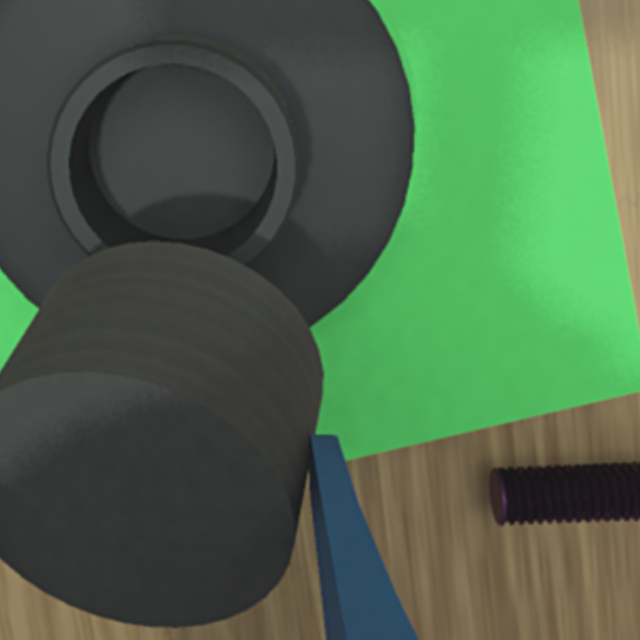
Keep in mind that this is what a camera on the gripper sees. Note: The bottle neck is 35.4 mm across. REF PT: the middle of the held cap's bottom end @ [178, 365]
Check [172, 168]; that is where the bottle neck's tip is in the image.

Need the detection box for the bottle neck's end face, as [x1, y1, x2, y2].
[51, 46, 294, 285]
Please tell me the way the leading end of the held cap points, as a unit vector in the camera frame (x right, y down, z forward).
[0.19, -0.50, 0.84]
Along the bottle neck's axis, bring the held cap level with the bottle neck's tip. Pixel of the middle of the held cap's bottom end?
[183, 340]
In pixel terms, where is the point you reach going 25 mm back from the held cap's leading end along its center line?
[124, 503]
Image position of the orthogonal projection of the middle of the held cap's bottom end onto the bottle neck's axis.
[167, 182]
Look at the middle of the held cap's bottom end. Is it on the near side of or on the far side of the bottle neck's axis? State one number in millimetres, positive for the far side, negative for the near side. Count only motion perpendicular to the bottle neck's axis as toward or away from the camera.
+23.9
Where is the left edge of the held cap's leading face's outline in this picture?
[40, 318]
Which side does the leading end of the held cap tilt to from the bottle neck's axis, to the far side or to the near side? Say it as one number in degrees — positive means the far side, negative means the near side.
-20
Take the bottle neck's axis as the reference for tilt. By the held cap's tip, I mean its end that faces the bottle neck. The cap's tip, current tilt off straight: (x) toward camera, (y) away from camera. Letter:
x
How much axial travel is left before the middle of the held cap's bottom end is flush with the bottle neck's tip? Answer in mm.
Unclear when looking along the axis: probably 0 to 15 mm. A side view would help.
